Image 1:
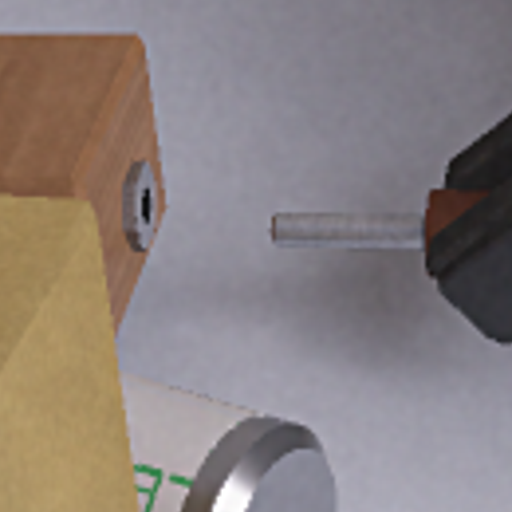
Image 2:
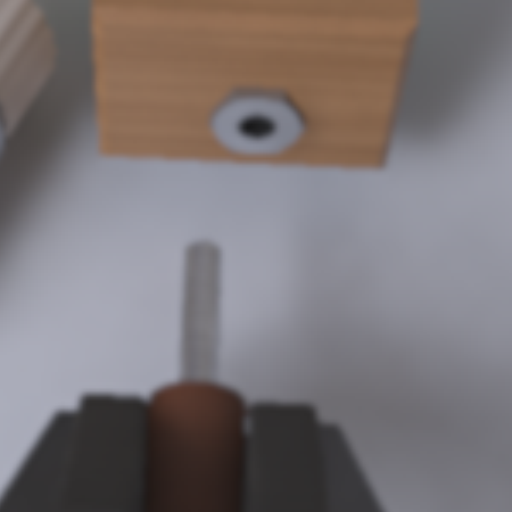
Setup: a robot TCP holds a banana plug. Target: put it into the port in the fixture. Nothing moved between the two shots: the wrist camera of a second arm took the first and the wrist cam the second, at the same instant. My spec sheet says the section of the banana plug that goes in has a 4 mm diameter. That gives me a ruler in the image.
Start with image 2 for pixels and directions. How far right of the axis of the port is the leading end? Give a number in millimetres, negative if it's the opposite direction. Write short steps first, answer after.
Leading end at (203, 247), port at (256, 126)
Gap along the axis ≈ 15.9 mm
Pushed straight in, it lands at (210, 124)
Its miss has a component of 46.9 px left
Scale that way ≈ 9.19 px/mm
Offset = 46.9 / 9.19 = 5.1 mm
Answer: -5.1
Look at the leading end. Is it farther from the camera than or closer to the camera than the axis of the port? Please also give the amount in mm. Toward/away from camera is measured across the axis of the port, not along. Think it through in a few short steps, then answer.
Image 2: leading end at (203, 247), port at (256, 126)
Image 1: leading end at (272, 229), port at (146, 205)
Let g be the gap along the axis, d the offset away from image 2's camera, and s the offset to the right in image 2
s ≈ -5.1 mm
In image 2 it looks 12.4 mm out along the axis: 0.79 g + 0.62 d + 0.01 s = 12.4
In image 1 it looks 2.6 mm across the axis (down is positive): 0.85 d - 0.53 s = 2.6
Solving: g = 15.9 mm, d = -0.1 mm
Answer: Closer, 0.1 mm
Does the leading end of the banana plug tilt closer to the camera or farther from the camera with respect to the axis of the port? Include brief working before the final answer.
If it were straight, the banana plug would be seen about 56° from end-on
It's seen about 58° from end-on
Its rear end leans 58 - 56 = 2° farther from the camera, so its leading end points closer to the camera
Answer: Closer
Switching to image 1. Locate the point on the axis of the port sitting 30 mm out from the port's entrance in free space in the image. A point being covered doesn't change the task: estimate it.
(401, 206)
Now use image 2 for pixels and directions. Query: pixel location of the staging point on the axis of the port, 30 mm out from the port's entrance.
(248, 367)
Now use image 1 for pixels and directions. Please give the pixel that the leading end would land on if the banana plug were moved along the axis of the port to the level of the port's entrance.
(136, 228)
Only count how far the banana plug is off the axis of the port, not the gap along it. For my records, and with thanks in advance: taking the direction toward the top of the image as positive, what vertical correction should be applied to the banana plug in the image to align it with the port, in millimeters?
+2.6 mm
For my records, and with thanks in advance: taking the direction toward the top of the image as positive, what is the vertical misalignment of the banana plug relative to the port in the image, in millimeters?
-2.6 mm
